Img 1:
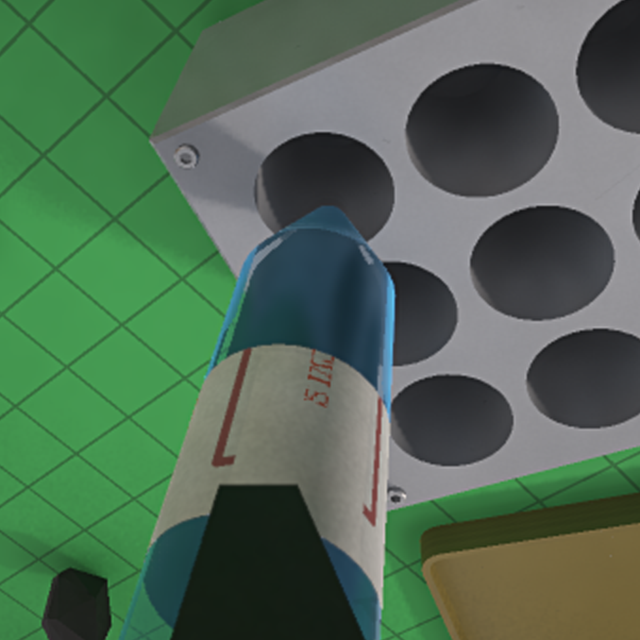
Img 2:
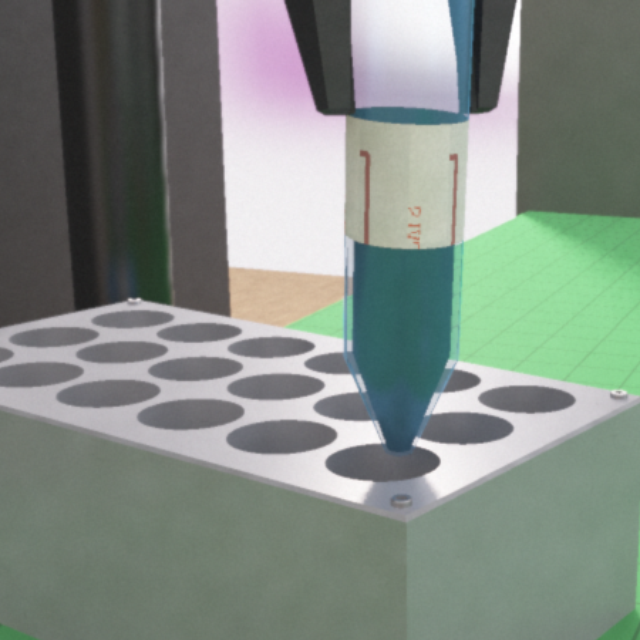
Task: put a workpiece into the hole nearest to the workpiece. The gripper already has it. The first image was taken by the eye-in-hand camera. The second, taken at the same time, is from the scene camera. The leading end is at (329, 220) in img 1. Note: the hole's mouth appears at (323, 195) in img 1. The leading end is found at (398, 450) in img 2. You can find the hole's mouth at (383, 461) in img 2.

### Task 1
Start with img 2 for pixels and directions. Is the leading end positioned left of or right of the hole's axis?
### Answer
right
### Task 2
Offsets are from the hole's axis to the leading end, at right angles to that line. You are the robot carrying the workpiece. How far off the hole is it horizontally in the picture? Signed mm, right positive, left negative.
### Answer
+3.5 mm
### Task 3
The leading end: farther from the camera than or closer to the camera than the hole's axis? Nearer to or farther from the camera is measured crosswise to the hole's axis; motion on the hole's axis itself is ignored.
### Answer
farther
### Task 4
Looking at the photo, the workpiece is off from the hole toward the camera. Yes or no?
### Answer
No
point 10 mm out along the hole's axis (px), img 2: (382, 419)
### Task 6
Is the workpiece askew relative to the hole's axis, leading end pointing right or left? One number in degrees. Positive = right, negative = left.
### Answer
-1.7
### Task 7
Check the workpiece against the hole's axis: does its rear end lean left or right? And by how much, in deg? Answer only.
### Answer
1.7 degrees right
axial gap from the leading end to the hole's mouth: 1.5 mm
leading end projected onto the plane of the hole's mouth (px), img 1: (329, 215)
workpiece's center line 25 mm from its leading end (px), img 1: (313, 302)
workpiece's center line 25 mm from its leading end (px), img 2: (401, 346)
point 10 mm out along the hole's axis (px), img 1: (322, 224)
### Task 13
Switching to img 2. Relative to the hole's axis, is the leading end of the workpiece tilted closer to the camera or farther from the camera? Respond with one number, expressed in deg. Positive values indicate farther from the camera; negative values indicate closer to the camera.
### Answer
+3.9
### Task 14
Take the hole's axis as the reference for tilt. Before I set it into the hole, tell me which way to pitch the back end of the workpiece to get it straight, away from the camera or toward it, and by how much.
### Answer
Away from the camera by 3.9°
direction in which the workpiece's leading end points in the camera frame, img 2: [-0.06, 0.94, 0.34]
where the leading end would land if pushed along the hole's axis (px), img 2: (398, 457)
